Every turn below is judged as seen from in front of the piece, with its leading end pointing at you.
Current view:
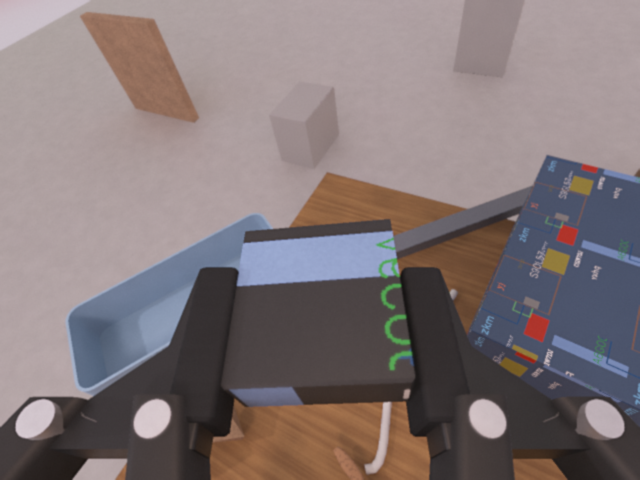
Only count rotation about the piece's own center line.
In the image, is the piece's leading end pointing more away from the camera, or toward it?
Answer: away
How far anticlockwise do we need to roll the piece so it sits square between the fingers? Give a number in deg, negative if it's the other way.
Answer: +8
